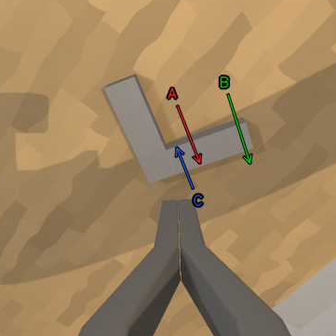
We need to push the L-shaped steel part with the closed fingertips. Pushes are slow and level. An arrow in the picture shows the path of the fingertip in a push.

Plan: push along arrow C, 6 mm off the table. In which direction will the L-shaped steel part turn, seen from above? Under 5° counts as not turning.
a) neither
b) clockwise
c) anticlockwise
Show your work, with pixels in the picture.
The push goes from [192, 188] to [177, 148].
In the picture, it goes mostly up.
The center of mass is at [171, 137].
The push's line passes through the center of mass.
Pushing up, through the center of mass, slides it with almost no turn.
Answer: a
